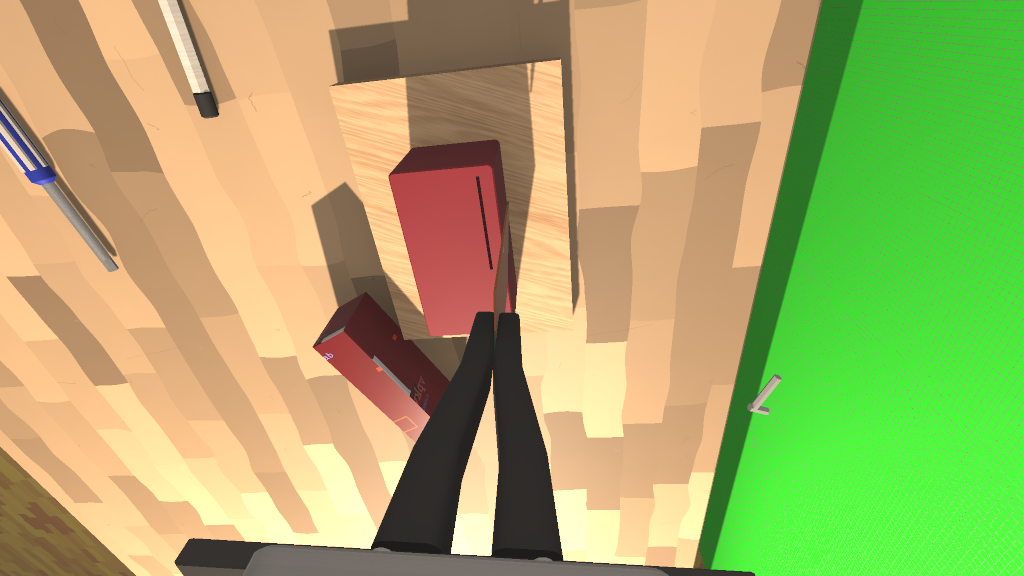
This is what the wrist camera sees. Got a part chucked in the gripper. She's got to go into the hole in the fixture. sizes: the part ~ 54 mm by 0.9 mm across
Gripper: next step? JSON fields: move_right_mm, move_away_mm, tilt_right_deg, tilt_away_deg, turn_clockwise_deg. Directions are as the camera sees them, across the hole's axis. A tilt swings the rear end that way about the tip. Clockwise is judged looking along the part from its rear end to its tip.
{"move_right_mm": -14.2, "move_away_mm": -9.3, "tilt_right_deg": 0, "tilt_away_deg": 0, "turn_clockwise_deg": -7}
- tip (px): (507, 247)
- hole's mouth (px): (484, 225)
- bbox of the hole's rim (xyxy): [475, 177, 492, 268]
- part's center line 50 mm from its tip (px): (501, 298)
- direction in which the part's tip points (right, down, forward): [0.05, -0.53, 0.84]
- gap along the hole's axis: 2.9 mm
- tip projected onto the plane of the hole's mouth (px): (507, 245)
